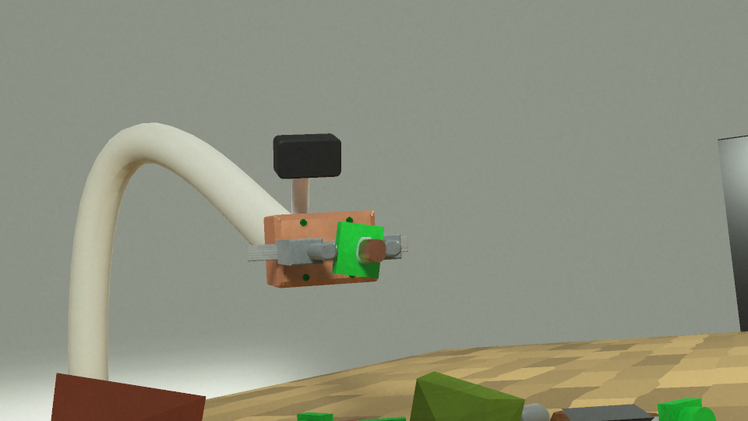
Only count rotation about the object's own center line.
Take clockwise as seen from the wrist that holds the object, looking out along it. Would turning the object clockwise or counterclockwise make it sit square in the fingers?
Clockwise

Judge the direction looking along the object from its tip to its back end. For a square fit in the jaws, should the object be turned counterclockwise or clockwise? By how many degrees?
9.9° counterclockwise
